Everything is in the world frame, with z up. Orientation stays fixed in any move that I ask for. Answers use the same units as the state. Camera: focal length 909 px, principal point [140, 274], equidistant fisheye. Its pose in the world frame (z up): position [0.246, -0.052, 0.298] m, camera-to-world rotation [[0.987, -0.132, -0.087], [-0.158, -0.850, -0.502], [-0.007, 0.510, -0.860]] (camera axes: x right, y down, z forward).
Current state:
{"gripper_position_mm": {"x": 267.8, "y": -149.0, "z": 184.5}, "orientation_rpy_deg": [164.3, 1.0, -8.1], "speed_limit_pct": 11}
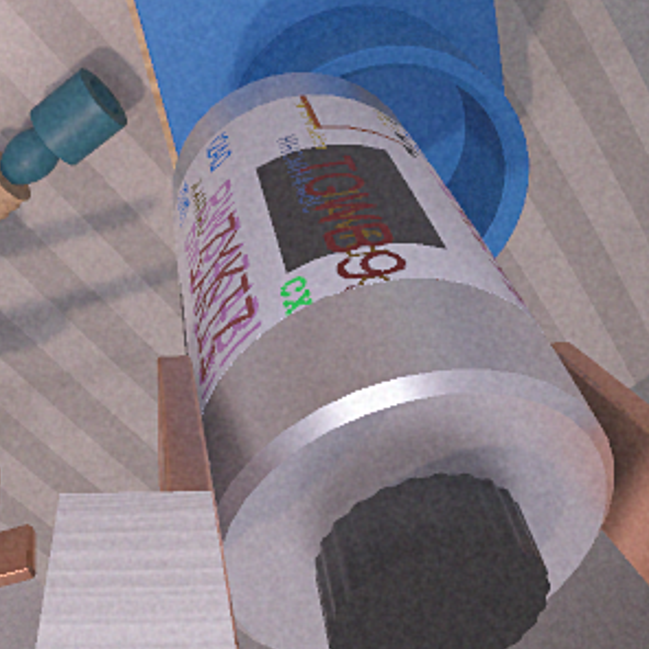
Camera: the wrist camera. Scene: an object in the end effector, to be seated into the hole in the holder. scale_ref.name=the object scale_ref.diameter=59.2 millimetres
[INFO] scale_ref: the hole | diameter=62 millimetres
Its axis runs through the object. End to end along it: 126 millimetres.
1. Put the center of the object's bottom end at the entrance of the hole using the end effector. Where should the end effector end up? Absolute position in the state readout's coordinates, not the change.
{"x": 291.3, "y": -154.1, "z": 183.0}
